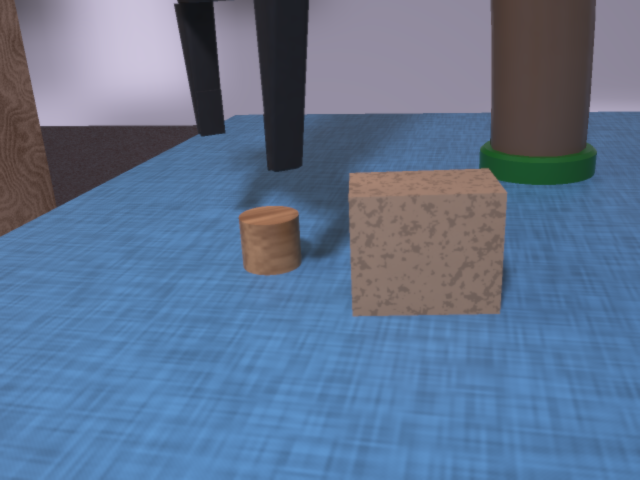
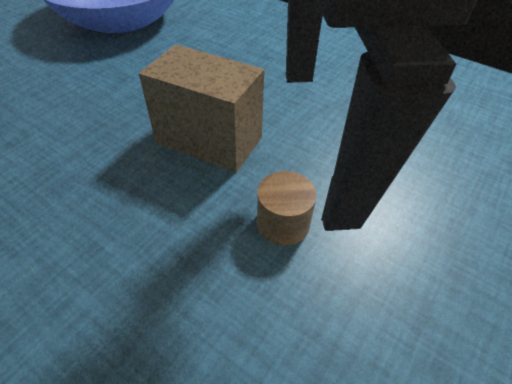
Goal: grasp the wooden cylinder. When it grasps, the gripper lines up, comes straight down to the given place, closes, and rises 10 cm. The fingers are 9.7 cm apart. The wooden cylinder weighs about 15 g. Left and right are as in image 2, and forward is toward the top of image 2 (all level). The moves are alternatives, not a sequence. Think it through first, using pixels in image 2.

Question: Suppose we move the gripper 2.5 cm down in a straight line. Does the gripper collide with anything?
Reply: Path of the gripper's tip: (316, 138) to (309, 174)
Height above the table: 6.8 cm to 4.2 cm
Nothing is in the way.
Answer: No

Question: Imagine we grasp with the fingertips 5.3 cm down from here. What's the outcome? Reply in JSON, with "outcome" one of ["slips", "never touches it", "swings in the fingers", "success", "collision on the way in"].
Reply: Open fingertips: (291, 150) and (319, 280)
Their height above the table: 1.5 cm
Way in: clear.
The fingers overlap it by 1.4 cm from their tips.
Width at the pads: 3.1 cm
Once gripped, the pads press on it about 15° from head-on.
Weight: about 15 g
Center of mass: (285, 208), 1.1 cm horizontally from the middle of where it's gripped
The pads can hold that.
Answer: {"outcome": "success"}

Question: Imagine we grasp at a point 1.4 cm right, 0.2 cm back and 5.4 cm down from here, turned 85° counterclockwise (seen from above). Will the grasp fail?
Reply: Open fingertips: (246, 209) and (408, 211)
Their height above the table: 1.4 cm
Way in: clear.
The fingers overlap it by 1.6 cm from their tips.
Width at the pads: 3.2 cm
Once gripped, the pads press on it head-on.
Weight: about 15 g
Center of mass: (285, 208), 0.1 cm horizontally from the middle of where it's gripped
The pads can hold that.
Answer: No.

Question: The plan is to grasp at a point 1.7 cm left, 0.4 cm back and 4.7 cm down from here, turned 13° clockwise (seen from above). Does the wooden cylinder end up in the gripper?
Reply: Open fingertips: (265, 280) and (282, 148)
Their height above the table: 2.1 cm
Way in: clear.
The fingers overlap it by 0.9 cm from their tips.
Width at the pads: 3.3 cm
Once gripped, the pads press on it head-on.
Weight: about 15 g
Center of mass: (285, 208), 0.6 cm horizontally from the middle of where it's gripped
The pads can hold that.
Answer: Yes

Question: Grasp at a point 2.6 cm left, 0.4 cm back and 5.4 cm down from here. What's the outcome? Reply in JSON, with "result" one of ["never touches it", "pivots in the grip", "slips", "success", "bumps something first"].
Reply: Open fingertips: (252, 155) and (268, 288)
Their height above the table: 1.4 cm
Way in: a finger hits the box at (241, 95).
Answer: {"result": "bumps something first"}
